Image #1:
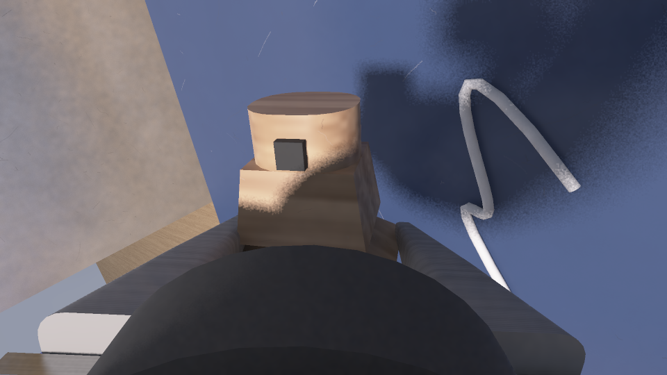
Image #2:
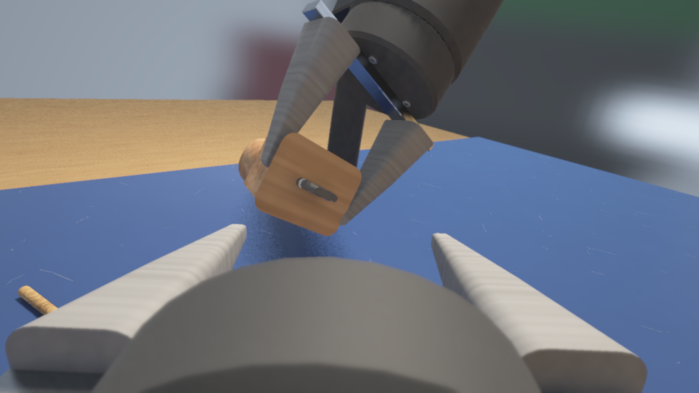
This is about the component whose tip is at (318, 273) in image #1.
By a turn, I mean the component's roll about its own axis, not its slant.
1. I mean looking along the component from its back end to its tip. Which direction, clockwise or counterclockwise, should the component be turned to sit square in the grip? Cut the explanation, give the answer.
Counterclockwise
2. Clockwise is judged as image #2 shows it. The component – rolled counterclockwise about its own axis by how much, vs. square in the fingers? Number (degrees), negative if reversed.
12
